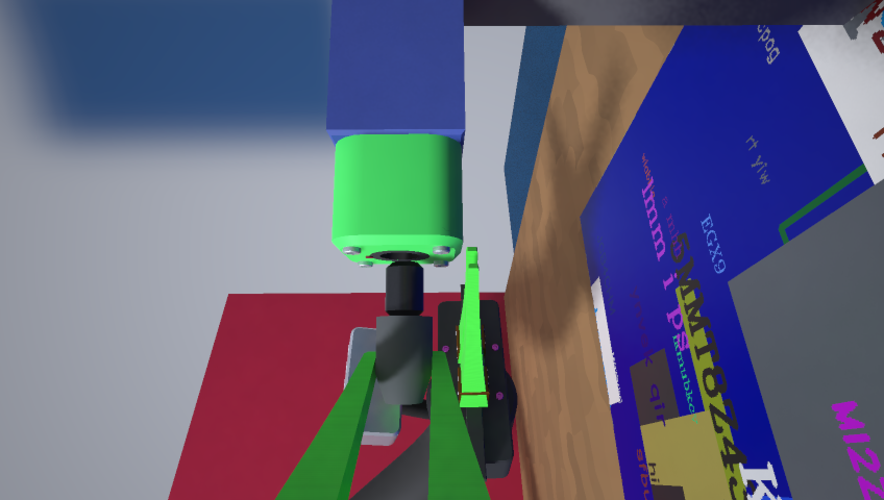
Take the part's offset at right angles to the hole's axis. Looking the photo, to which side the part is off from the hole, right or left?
Right
